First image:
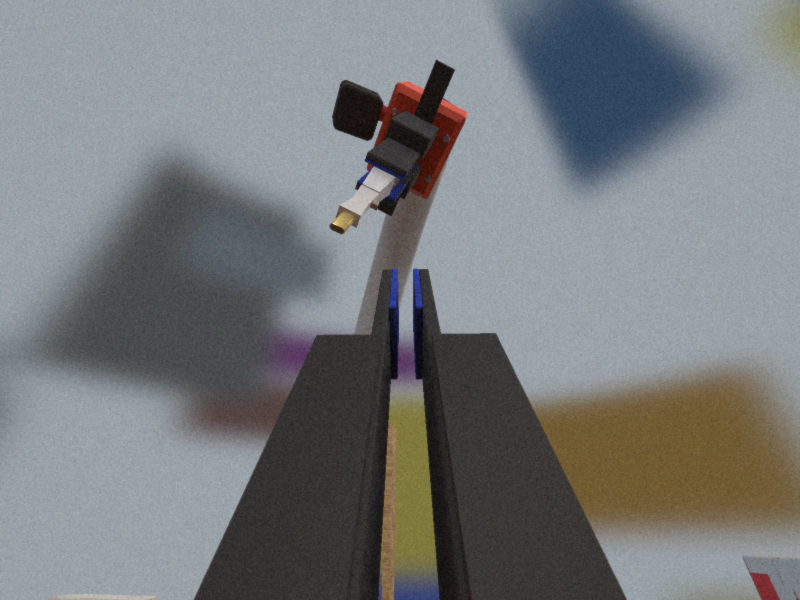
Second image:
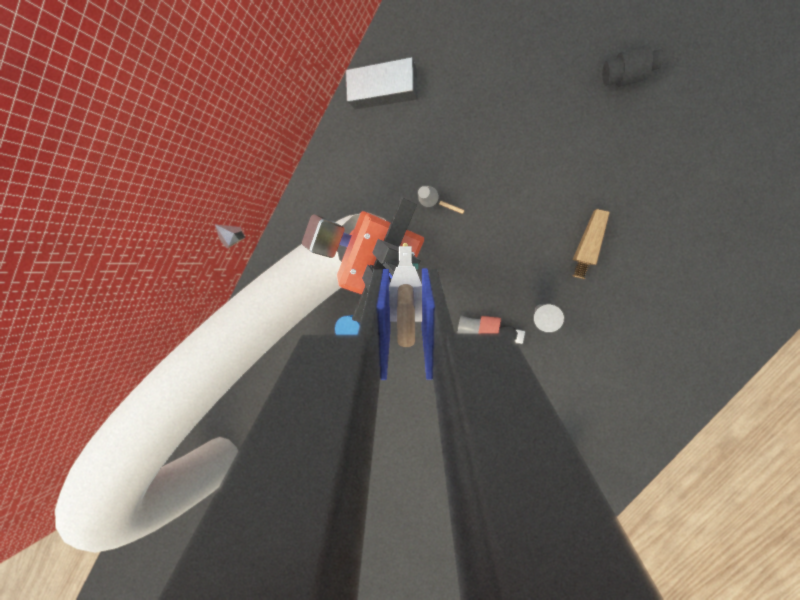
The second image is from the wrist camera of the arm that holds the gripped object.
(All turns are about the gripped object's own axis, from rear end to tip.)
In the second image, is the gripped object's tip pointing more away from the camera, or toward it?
away

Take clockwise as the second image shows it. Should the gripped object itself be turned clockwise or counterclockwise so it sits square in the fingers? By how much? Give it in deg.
0 degrees
